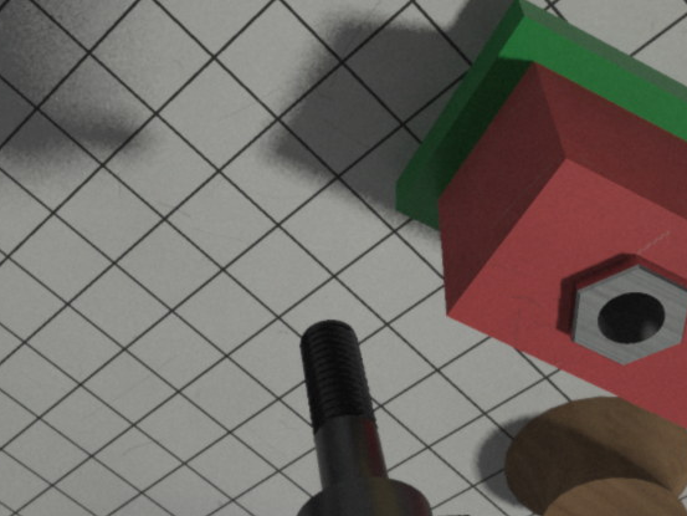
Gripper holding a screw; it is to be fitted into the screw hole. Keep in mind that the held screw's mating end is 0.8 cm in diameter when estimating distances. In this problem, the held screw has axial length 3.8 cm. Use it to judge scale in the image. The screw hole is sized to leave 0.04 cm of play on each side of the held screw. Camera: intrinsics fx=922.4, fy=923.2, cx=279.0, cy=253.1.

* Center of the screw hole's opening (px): (631, 318)
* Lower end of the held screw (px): (328, 340)
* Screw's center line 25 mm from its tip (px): (355, 486)
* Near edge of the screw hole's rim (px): (630, 292)
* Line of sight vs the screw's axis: 42°
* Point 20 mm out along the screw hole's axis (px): (666, 420)
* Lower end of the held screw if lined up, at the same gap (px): (642, 350)
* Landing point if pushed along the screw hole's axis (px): (331, 310)
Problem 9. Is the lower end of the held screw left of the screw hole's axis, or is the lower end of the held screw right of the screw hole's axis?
Left
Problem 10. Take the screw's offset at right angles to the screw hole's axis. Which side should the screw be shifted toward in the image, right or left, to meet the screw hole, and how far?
Right, 40.3 mm
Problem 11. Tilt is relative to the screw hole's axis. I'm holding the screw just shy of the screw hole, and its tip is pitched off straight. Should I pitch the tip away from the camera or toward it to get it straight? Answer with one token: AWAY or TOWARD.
AWAY
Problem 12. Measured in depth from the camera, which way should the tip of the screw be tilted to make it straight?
Away from the camera
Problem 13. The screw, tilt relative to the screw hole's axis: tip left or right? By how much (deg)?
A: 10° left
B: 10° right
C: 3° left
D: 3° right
A
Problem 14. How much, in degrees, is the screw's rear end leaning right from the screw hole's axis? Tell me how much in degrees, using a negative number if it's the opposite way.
10
